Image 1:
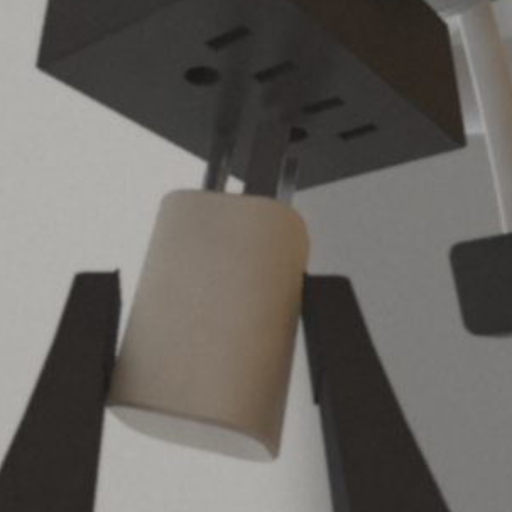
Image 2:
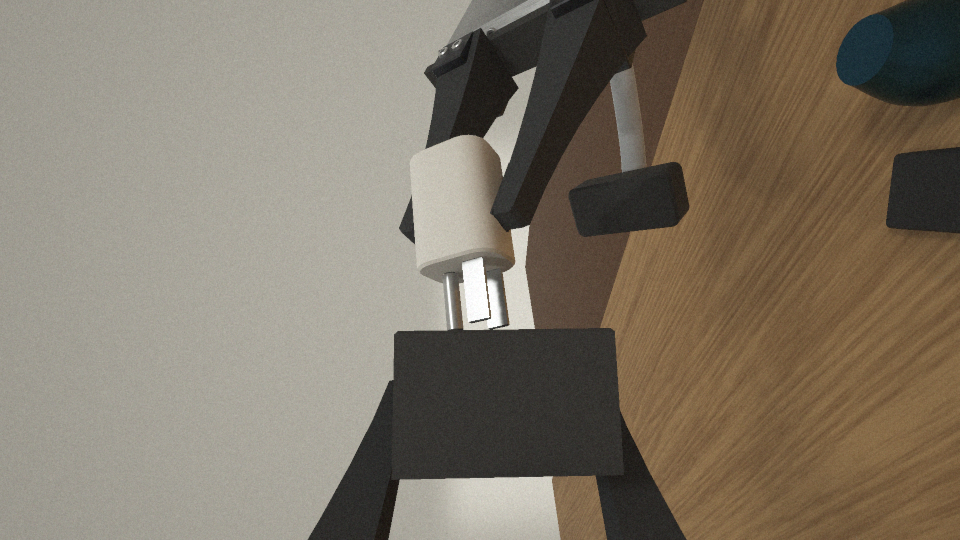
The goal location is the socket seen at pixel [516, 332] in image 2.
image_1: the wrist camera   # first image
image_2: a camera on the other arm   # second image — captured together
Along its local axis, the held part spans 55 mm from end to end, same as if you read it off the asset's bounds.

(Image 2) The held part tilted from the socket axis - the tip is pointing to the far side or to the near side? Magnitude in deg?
9 degrees to the near side
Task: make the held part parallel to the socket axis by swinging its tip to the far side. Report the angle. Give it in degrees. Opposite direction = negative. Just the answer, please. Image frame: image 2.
9
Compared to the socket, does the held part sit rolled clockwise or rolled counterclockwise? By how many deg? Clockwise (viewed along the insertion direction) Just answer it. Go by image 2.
26 degrees clockwise
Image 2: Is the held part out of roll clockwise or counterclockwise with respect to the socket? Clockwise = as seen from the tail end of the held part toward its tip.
Clockwise
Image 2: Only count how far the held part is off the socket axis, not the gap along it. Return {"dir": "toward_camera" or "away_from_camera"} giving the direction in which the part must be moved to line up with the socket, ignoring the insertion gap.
{"dir": "toward_camera"}
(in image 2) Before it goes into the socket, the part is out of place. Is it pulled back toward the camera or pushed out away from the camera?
Pushed out
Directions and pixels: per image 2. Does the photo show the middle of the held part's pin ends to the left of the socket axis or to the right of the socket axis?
Left
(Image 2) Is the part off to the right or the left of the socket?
It's off to the left.
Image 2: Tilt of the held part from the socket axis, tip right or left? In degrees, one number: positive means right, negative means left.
6
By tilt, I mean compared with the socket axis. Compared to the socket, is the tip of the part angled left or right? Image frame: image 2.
Right.
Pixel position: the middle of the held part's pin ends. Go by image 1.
(253, 140)
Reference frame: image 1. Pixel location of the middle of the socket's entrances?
(317, 127)
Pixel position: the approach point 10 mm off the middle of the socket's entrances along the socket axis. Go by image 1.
(319, 174)
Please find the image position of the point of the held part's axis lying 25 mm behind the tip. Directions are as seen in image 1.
(228, 257)
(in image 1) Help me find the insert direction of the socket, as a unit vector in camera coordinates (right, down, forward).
[0.07, -0.86, 0.51]
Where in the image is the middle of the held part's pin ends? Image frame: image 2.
(473, 328)
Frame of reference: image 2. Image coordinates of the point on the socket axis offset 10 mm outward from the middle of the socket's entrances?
(515, 295)
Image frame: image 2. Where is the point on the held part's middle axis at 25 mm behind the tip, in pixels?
(464, 246)
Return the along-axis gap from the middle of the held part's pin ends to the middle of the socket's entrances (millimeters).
1.4
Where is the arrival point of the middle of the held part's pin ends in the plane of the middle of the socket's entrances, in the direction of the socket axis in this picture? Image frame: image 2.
(473, 333)
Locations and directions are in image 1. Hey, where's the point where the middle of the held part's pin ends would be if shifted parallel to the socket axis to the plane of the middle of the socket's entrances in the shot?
(253, 133)
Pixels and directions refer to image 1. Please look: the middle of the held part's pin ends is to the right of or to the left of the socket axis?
Left
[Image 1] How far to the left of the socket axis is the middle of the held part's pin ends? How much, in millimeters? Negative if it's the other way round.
12.3
